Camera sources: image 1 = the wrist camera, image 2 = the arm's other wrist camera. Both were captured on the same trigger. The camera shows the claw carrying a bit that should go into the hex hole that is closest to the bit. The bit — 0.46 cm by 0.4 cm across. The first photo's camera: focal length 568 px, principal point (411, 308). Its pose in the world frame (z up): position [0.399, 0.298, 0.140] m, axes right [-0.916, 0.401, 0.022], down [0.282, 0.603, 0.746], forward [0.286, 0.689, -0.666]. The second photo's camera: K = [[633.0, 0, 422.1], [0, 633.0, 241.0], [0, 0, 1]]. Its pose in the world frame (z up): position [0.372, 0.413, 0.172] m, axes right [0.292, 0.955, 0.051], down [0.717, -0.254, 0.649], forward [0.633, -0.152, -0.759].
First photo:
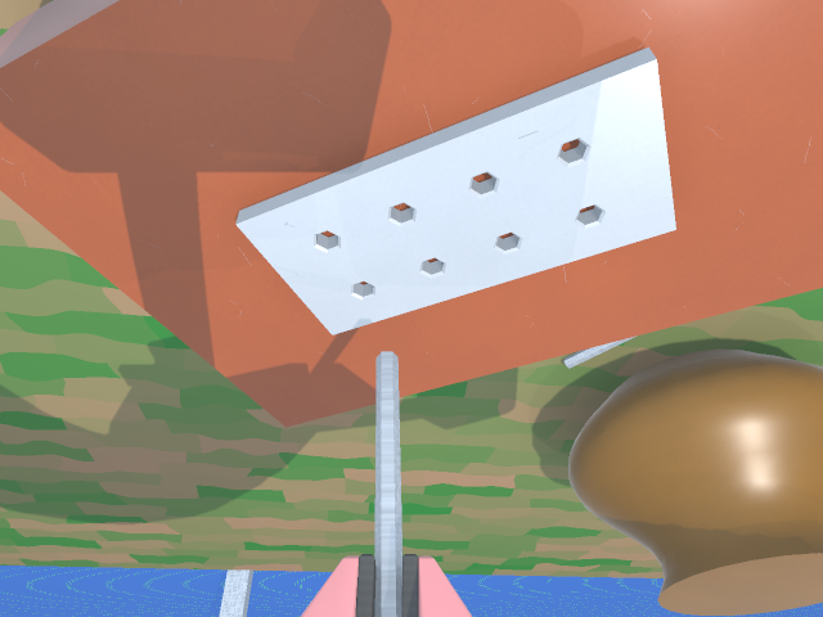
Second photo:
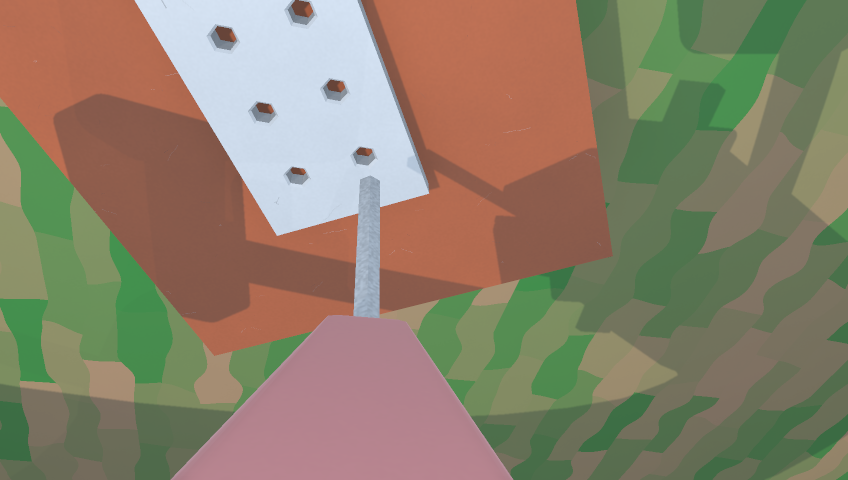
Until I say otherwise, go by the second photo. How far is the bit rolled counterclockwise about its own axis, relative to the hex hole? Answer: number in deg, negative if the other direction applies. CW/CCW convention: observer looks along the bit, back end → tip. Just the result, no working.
-24
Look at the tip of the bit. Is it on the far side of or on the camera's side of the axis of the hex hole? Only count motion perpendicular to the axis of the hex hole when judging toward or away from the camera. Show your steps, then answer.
The second photo: tip at (369, 184), hex hole at (364, 157)
The first photo: tip at (387, 356), hex hole at (363, 290)
Let g be the gap along the axis, d the offset away from the second photo's camera, and s the offset to the right in the second photo
s ≈ 1.4 mm
In the second photo it looks 5.2 mm out along the axis: 0.54 g + 0.84 d - 0.01 s = 5.2
In the first photo it looks 13.8 mm out along the axis: 0.73 g + 0.09 d + 0.68 s = 13.8
Solving: g = 18.3 mm, d = -5.5 mm
Answer: camera's side
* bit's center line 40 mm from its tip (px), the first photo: (388, 547)
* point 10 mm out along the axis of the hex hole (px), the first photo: (361, 323)
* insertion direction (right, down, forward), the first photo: [-0.02, -0.75, 0.67]
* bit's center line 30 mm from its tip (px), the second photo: (367, 286)
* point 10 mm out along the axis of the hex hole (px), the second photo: (363, 182)
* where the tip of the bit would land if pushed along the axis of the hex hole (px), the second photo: (370, 136)
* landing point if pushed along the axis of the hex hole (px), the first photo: (387, 293)
